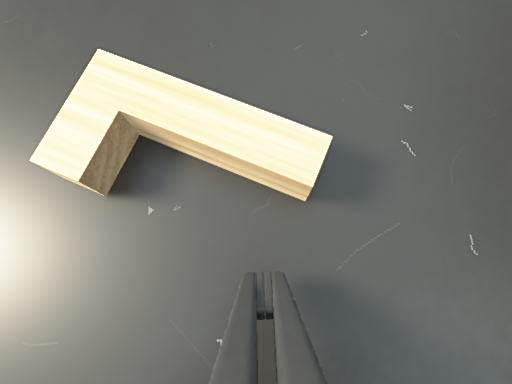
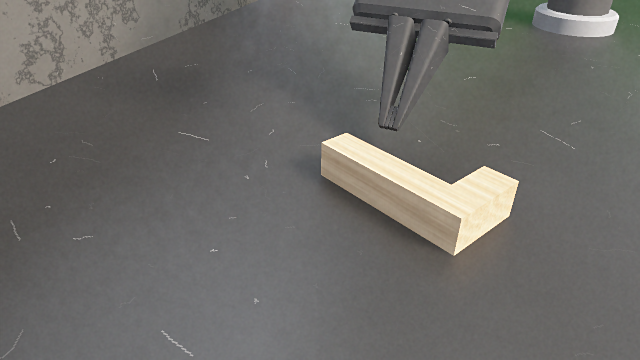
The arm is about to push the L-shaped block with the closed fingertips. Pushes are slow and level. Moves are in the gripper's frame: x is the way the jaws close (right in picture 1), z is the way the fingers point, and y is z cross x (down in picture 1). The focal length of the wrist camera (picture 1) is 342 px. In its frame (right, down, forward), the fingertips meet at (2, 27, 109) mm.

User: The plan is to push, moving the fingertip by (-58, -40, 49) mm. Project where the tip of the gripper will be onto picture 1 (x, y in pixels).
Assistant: (99, 104)

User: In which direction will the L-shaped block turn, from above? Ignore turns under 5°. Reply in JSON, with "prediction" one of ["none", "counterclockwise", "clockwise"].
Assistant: {"prediction": "clockwise"}

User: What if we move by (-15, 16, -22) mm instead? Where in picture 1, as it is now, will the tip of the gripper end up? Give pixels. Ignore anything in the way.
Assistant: (215, 370)

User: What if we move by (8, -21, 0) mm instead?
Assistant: (291, 225)

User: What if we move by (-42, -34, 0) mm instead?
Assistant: (101, 195)
